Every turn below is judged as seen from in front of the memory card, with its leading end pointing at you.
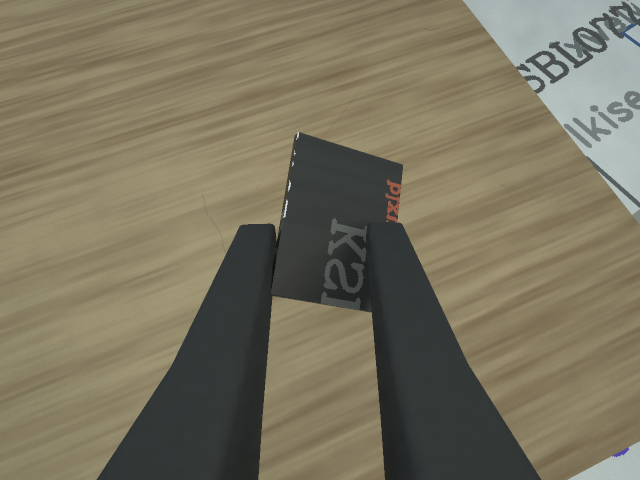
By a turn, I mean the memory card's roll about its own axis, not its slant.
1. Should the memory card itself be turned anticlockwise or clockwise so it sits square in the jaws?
clockwise
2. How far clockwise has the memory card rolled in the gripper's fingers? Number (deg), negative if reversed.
-23
